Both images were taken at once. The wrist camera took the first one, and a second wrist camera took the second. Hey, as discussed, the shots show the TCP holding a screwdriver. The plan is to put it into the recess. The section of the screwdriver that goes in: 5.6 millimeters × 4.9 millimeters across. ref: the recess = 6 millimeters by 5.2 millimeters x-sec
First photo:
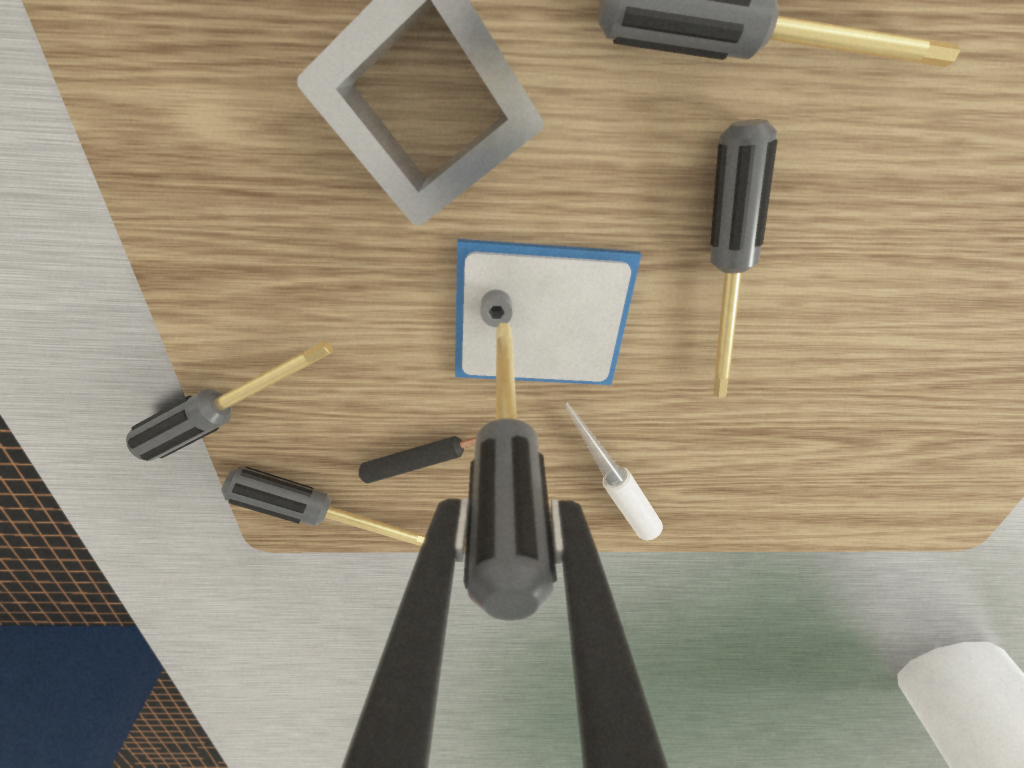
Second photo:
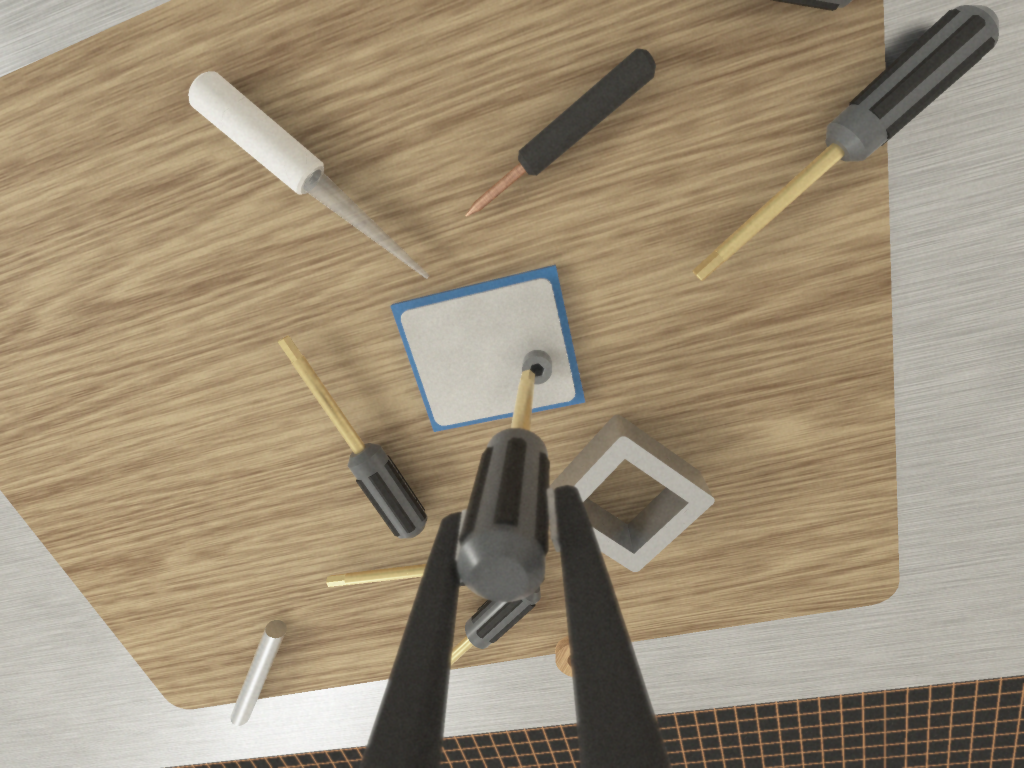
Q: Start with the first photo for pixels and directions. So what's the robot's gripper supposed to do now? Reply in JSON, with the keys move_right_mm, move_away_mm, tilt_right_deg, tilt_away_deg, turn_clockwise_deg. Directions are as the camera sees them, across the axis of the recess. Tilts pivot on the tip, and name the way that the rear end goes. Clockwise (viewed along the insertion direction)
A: {"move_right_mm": -2.7, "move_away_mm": -1.9, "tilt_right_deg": 0, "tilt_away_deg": -1, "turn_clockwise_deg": 4}
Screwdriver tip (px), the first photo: (503, 328)
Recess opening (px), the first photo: (496, 313)
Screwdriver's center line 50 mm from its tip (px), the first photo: (506, 418)
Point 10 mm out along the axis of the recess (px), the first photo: (496, 325)
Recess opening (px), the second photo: (536, 370)
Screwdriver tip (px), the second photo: (527, 376)
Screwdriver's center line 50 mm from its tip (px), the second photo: (519, 438)
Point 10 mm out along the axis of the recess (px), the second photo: (536, 380)
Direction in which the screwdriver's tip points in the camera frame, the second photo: [0.08, -0.36, 0.93]
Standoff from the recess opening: 9 mm
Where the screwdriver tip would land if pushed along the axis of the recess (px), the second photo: (528, 367)
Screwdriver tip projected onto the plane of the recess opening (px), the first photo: (503, 317)
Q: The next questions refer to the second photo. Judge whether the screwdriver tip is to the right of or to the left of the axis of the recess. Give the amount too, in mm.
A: Left, 3 mm
